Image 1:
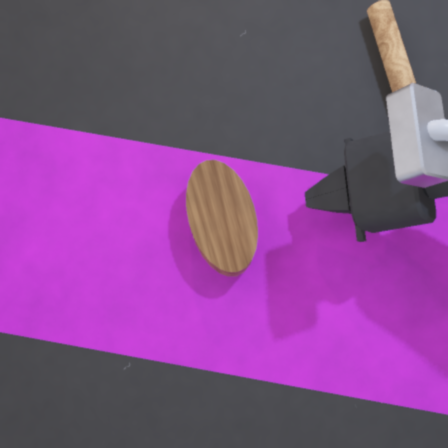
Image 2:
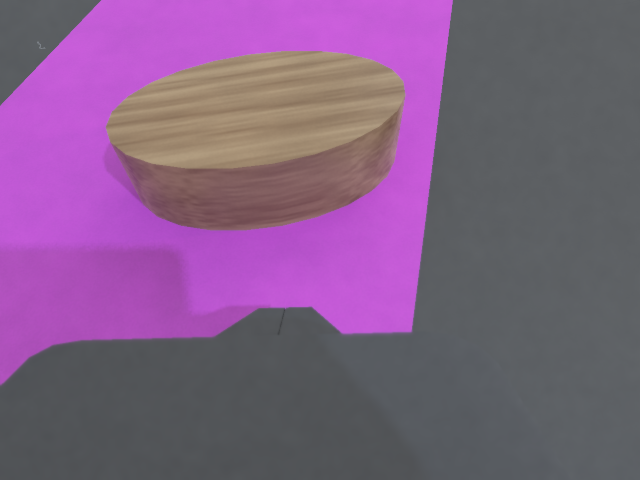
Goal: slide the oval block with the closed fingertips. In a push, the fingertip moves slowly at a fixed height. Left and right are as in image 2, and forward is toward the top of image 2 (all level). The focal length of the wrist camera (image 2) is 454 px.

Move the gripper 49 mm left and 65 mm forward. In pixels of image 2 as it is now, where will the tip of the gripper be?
(155, 149)

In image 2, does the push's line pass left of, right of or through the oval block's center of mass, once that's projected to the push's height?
Left of it

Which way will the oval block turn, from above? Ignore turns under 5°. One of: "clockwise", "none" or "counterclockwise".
clockwise

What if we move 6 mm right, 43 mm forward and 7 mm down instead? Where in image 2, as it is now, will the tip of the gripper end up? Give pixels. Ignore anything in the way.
(311, 208)

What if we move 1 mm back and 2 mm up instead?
(285, 317)
